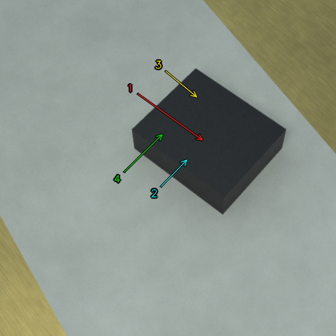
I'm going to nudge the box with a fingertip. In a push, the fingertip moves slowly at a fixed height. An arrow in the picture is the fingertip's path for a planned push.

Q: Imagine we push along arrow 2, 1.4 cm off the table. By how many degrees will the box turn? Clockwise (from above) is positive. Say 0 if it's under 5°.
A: 0
